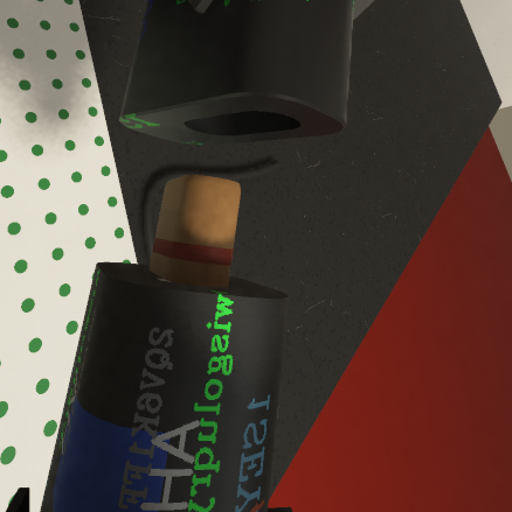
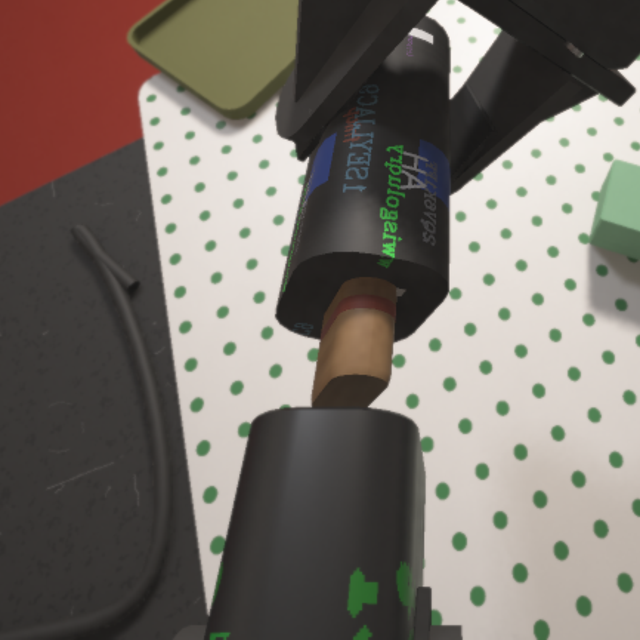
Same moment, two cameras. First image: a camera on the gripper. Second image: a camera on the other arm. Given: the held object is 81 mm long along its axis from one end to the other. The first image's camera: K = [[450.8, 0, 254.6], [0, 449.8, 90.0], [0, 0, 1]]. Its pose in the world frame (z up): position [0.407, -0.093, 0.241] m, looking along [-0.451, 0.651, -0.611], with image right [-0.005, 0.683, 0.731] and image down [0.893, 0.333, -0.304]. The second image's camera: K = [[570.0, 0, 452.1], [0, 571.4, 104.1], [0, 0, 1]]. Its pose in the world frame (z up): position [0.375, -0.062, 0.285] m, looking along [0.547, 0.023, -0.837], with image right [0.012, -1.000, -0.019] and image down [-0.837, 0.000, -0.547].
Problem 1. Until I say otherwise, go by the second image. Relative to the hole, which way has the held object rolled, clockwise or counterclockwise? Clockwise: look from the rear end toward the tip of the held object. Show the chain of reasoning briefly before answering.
Across its tip, its midline runs from [320, 392] to [375, 399]
Matched to the hole, that would run from [320, 396] to [376, 396]
So it's rolled about 23° counterclockwise
Answer: Counterclockwise

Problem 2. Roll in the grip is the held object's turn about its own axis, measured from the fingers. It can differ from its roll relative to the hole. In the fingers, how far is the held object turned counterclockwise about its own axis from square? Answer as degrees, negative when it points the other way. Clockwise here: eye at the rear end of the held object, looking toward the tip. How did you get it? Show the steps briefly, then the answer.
Across its tip, its midline runs from [320, 392] to [375, 399]
Square in the fingers, that would run from [324, 389] to [370, 402]
So it's rolled about 21° clockwise
Answer: -21

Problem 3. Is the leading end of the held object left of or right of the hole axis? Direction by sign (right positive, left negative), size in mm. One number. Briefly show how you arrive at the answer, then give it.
Tip at [348, 396], hole at [343, 444]
Gap along the axis ≈ 9.2 mm
Pushed straight in, it lands at [340, 460]
Its miss has a component of 1.2 px left
Scale that way ≈ 6.87 px/mm
Offset = 1.2 / 6.87 = 0.2 mm
Answer: -0.2

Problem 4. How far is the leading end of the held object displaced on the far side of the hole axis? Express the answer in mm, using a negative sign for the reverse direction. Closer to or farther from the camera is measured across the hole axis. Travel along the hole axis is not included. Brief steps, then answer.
The second image: tip at [348, 396], hole at [343, 444]
The first image: tip at [201, 183], hole at [238, 124]
Let g be the gap along the axis, d the offset away from the second image's camera, and s the offset to the right in the second image
s ≈ -0.2 mm
In the second image it looks 6.8 mm out along the axis: 0.98 g - 0.22 d = 6.8
In the first image it looks -5.1 mm across the axis (right is positive): -0.53 d - 0.85 s = -5.1
Solving: g = 9.2 mm, d = 9.9 mm
Answer: +9.9
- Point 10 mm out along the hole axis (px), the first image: [229, 186]
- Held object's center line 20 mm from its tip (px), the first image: [180, 307]
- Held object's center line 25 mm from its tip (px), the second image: [364, 257]
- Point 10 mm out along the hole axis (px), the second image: [352, 370]
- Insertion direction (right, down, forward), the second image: [0.00, 0.72, -0.69]
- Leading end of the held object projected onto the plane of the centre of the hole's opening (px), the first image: [209, 132]

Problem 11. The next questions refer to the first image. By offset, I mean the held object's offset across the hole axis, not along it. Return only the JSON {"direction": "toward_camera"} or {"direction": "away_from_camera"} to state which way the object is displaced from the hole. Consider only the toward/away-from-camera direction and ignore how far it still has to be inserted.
{"direction": "away_from_camera"}

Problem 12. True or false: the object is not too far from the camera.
False
